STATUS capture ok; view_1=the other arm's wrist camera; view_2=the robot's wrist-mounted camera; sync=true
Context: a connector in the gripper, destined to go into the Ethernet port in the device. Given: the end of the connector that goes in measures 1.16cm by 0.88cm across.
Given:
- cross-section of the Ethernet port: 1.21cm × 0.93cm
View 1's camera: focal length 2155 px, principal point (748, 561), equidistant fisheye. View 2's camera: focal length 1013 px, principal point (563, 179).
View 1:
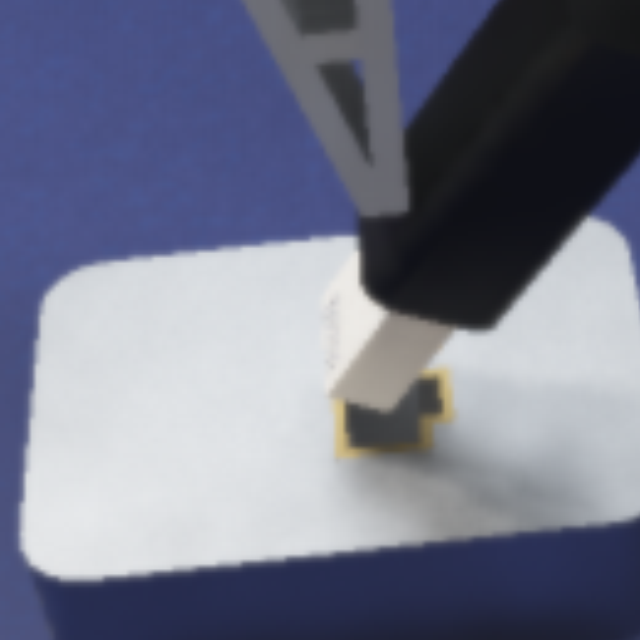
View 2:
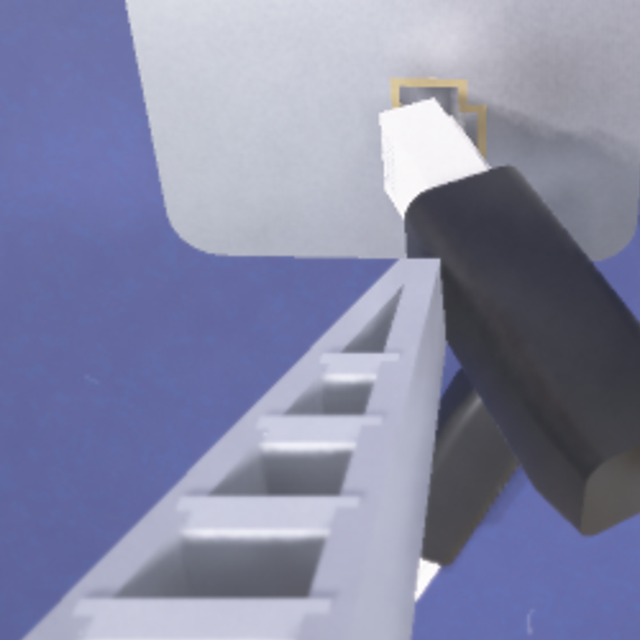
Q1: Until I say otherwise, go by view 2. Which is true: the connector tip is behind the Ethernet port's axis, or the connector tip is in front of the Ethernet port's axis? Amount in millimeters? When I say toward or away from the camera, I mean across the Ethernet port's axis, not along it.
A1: 0.5 mm in front
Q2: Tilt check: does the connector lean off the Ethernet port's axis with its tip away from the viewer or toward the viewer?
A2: Toward
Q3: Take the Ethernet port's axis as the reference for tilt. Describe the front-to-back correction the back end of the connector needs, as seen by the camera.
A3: Leaning toward the camera
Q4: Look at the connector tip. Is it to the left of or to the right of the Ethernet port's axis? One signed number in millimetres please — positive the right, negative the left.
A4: -2.2
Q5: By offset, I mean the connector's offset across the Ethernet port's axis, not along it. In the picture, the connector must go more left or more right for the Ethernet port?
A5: More right
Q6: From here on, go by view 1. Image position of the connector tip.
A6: (354, 355)
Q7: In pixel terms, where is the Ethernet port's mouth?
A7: (381, 401)
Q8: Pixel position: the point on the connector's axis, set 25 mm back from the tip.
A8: (477, 194)
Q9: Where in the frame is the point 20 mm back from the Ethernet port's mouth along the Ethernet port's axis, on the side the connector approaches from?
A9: (361, 238)
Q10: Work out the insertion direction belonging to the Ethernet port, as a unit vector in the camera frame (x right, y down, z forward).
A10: [-0.03, 0.67, 0.74]
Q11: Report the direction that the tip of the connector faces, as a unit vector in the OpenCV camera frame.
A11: [-0.54, 0.48, 0.69]
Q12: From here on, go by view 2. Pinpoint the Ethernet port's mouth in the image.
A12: (430, 131)
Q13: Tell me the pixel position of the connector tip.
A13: (408, 144)
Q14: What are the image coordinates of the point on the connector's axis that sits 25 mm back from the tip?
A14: (505, 284)
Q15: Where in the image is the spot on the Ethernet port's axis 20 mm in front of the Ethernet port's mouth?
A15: (409, 217)
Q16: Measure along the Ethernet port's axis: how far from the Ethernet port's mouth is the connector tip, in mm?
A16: 5.3 mm
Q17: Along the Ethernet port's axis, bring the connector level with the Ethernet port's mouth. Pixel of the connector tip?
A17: (414, 124)
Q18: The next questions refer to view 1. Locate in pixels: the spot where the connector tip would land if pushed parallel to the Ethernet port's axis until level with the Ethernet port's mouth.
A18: (360, 396)
